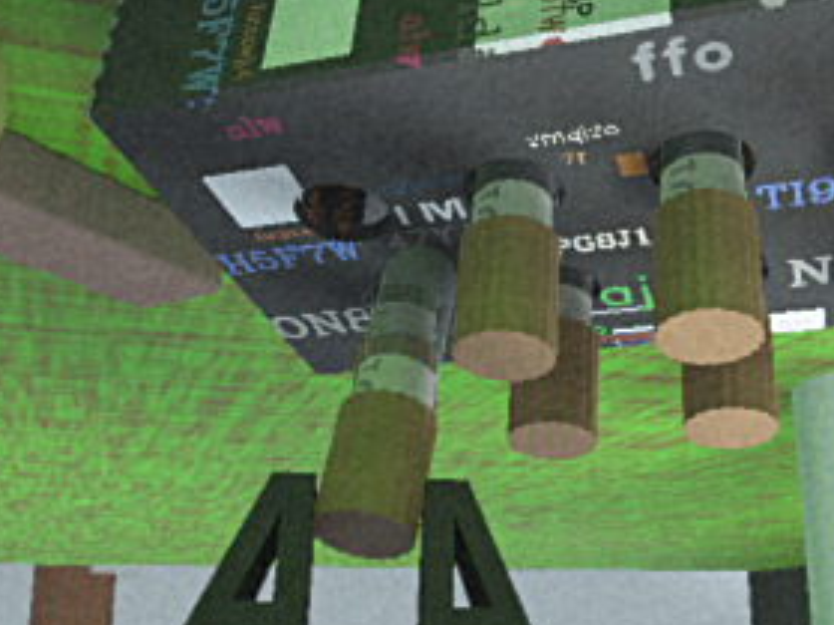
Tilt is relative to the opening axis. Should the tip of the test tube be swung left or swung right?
It should be swung left.
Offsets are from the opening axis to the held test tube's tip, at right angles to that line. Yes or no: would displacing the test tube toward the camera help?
Yes
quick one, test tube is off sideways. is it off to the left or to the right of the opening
to the right
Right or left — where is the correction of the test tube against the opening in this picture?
Left
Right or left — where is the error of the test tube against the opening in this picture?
Right
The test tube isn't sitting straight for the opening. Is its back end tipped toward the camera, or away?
Toward
